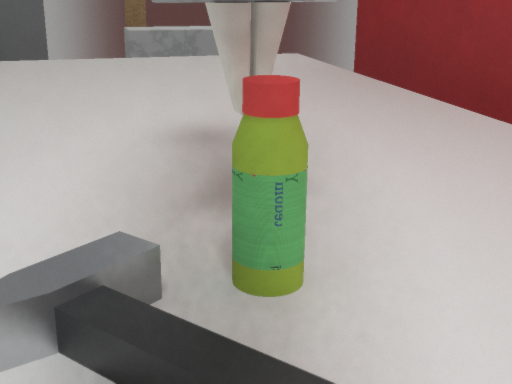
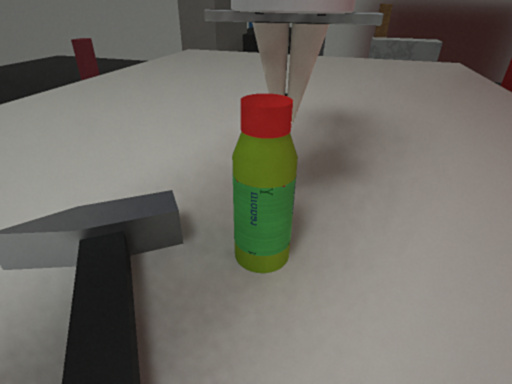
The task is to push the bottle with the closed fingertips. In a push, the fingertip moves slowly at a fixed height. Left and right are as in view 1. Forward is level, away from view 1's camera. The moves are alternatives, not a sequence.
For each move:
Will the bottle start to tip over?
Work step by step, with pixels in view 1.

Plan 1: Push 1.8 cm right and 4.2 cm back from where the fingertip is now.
Center of mass: [269, 194]
Path: [247, 113] to [283, 130]
The push is 8.1 cm up, and the edge of the base is 1.9 cm past the center of mass.
Tipping takes table friction over about 0.2, and most tables have more.
Answer: Yes

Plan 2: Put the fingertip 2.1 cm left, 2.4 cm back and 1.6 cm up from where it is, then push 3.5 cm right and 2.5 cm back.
Center of mass: [269, 194]
Path: [206, 90] to [275, 100]
The push is 9.7 cm up, and the edge of the base is 1.9 cm past the center of mass.
Tipping takes table friction over about 0.2, and most tables have more.
Answer: Yes
